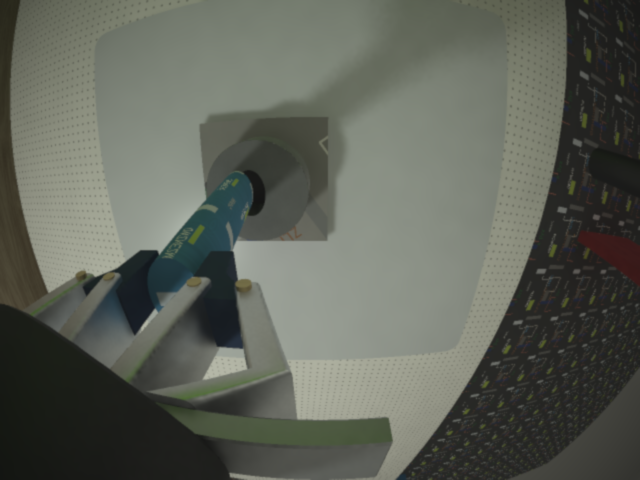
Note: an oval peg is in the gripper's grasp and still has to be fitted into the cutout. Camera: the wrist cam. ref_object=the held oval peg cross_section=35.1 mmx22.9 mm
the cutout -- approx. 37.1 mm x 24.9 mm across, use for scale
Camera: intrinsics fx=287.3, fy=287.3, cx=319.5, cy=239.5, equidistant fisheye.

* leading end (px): (238, 193)
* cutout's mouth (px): (249, 193)
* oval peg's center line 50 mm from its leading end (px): (223, 217)
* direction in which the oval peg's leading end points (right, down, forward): [-0.08, -0.44, 0.90]
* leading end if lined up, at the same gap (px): (248, 194)
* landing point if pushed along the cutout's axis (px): (239, 192)
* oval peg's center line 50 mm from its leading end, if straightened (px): (216, 215)

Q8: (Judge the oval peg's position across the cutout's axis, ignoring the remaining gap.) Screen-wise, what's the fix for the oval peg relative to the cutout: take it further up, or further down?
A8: Take it further down on the screen.

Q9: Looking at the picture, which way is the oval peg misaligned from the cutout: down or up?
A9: Up

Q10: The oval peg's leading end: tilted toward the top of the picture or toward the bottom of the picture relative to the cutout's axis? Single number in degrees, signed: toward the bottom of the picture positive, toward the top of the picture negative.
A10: -2

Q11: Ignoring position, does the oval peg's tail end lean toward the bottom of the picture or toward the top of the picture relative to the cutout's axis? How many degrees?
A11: down, 2°

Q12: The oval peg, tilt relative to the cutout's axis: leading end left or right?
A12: left

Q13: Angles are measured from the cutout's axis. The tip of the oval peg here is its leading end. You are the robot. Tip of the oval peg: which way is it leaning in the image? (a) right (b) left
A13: b
